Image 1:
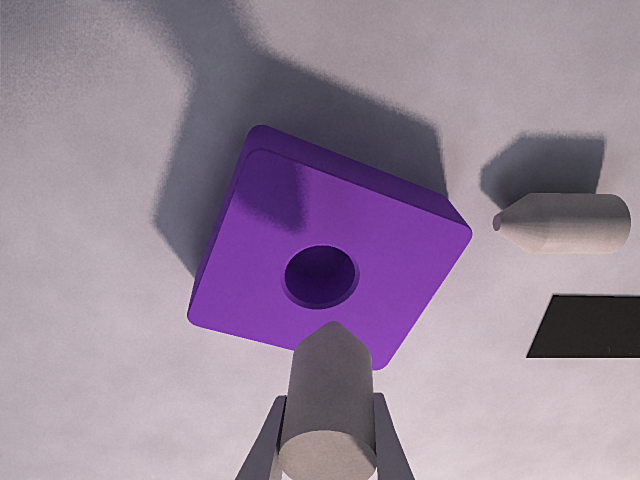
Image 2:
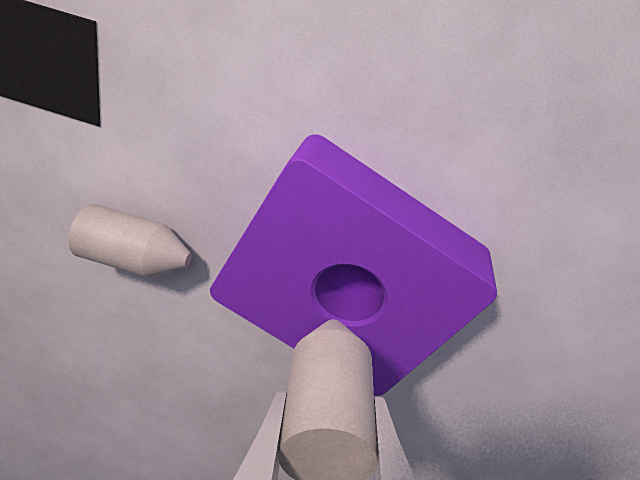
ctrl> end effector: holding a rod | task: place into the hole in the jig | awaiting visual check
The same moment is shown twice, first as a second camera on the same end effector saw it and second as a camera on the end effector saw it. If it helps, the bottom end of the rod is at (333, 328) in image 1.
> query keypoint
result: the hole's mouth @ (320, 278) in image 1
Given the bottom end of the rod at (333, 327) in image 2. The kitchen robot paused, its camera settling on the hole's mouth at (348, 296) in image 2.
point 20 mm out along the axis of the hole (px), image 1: (325, 308)
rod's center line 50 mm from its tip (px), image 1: (327, 451)
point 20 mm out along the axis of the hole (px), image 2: (340, 328)
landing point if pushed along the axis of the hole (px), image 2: (345, 286)
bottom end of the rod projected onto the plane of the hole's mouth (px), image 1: (325, 287)

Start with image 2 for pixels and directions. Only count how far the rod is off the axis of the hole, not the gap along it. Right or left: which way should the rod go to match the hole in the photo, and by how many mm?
Right, 2.5 mm

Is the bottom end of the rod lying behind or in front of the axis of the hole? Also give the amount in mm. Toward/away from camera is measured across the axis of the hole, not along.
in front, 4.8 mm

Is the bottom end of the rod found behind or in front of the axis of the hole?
in front

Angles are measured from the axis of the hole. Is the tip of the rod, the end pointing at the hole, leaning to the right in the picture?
No

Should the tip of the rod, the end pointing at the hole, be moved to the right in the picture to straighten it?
Yes

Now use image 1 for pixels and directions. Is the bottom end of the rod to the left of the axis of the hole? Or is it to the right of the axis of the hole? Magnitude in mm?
right, 1.5 mm

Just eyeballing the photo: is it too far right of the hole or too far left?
It's too far right.

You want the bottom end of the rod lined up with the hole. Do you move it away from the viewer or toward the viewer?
toward
